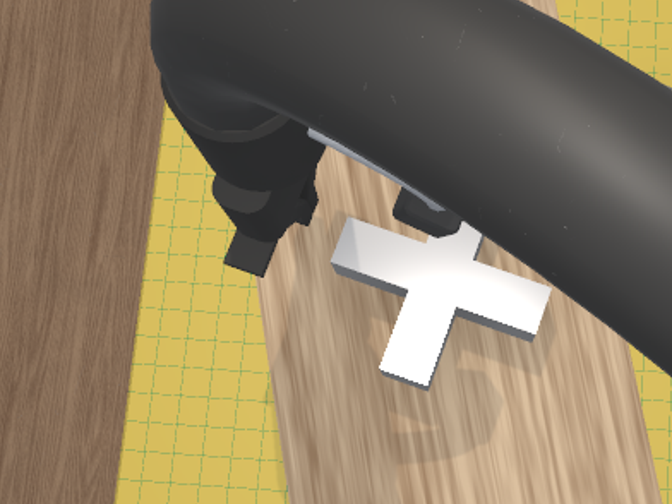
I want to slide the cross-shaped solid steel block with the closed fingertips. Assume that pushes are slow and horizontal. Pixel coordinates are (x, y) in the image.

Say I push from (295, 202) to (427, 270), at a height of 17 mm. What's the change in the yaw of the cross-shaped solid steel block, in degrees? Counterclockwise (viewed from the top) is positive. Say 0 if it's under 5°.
0
